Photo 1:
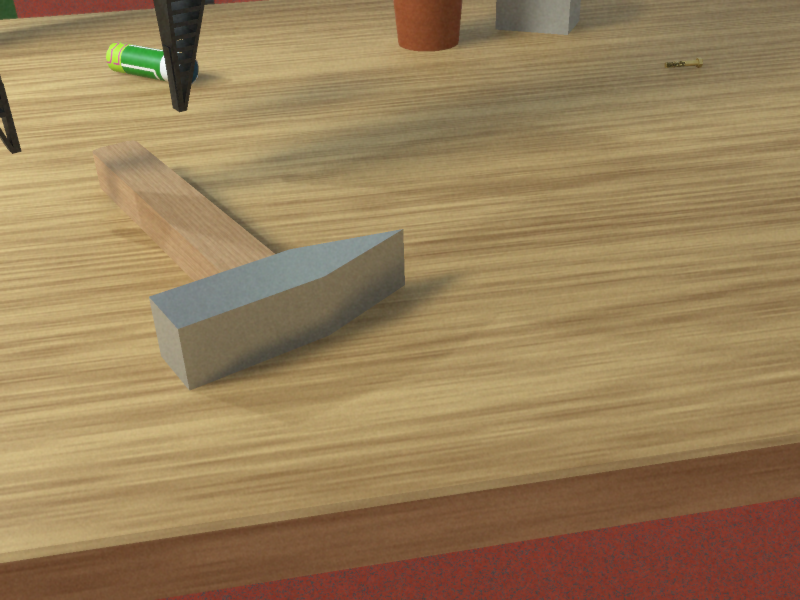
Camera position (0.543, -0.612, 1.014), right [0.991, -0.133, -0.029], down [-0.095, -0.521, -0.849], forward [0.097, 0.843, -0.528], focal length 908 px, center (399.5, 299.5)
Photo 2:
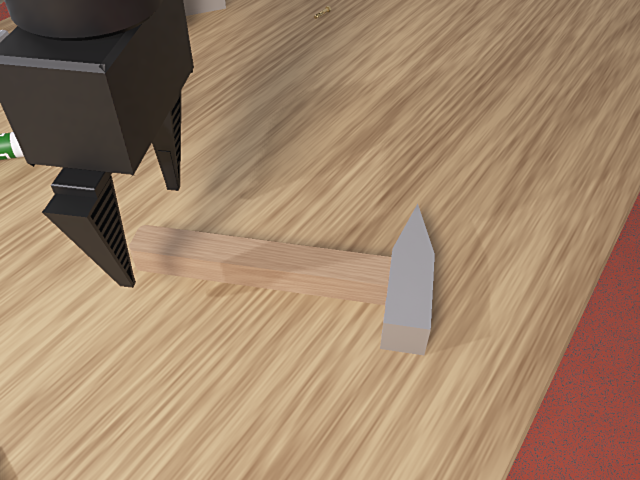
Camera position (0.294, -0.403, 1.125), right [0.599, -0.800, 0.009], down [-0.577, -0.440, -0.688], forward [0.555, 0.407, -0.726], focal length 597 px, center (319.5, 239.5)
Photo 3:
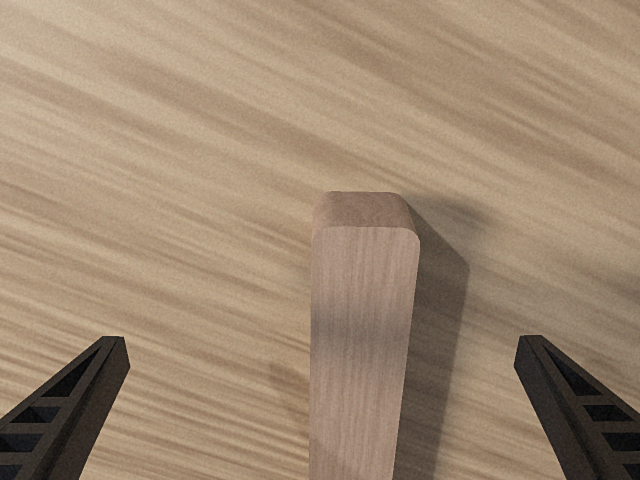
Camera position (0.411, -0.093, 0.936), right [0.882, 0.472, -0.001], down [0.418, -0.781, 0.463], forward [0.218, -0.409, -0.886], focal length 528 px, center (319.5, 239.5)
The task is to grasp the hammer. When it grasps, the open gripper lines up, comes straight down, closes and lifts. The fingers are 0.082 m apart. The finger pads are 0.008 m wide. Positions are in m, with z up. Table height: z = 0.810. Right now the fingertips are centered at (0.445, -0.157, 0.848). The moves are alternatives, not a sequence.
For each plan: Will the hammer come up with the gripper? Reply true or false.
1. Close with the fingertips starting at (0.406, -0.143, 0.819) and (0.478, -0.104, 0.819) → false
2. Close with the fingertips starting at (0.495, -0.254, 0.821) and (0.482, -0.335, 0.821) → false
